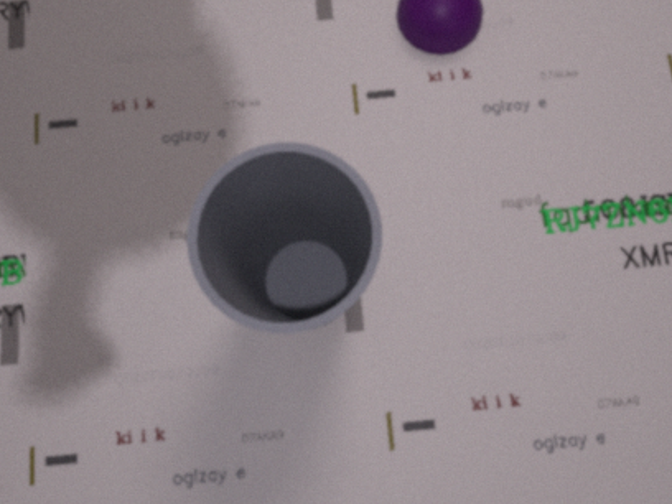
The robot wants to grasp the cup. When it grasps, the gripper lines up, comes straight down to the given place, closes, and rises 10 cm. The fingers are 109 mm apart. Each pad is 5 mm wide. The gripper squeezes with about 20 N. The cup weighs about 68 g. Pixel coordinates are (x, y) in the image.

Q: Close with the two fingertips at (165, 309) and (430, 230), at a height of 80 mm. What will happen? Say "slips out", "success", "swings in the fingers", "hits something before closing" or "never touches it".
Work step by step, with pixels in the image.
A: Way in: clear.
The fingers overlap it by 34 mm from their tips.
Width at the pads: 67 mm
Once gripped, the pads press on it about 10° from head-on.
Weight: about 68 g
Center of mass: (297, 263), 7 mm horizontally from the middle of where it's gripped
The pads can hold that.
Answer: success
